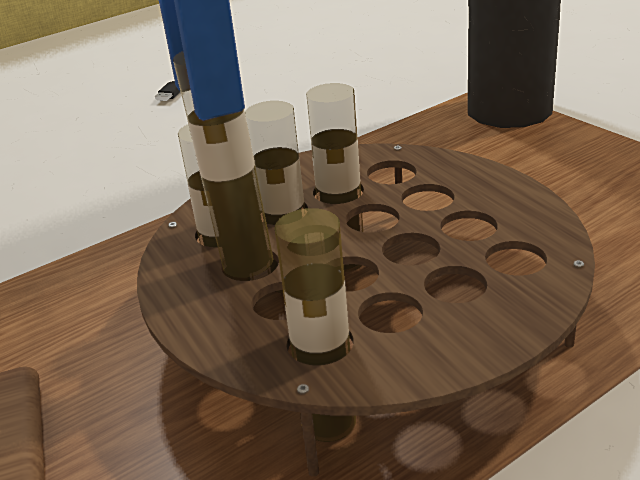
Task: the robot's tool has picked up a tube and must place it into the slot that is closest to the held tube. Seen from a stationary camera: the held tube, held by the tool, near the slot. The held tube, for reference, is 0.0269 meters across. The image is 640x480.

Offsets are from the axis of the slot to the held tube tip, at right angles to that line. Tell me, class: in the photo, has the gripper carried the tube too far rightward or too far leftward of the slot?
It has carried it too far leftward.
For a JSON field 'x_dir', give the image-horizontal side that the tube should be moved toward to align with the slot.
right
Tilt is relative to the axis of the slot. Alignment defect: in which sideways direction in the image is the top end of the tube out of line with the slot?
Left
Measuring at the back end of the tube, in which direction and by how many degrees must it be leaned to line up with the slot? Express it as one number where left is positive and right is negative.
-2°
